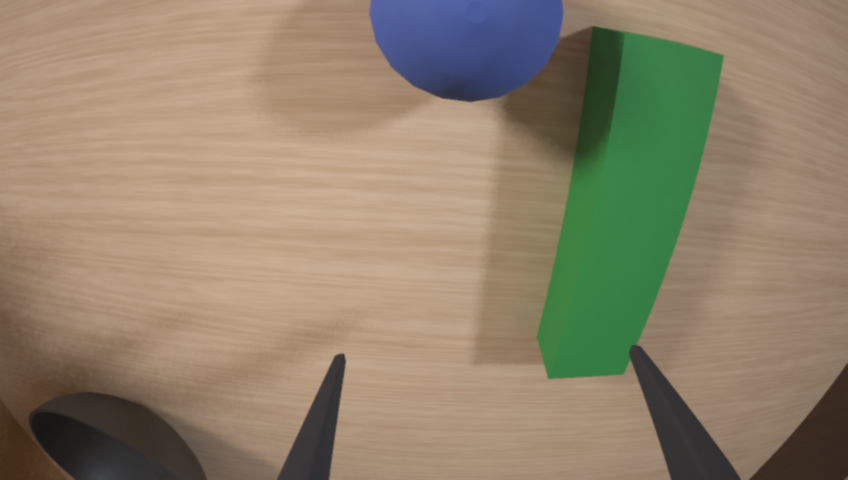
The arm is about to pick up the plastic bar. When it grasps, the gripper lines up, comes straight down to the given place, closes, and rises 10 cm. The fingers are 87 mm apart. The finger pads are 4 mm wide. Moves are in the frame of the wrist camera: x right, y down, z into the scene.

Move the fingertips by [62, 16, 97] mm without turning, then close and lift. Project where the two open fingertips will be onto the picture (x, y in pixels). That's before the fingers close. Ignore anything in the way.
[499, 338] and [649, 329]

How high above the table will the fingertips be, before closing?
6 mm

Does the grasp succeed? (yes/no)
yes
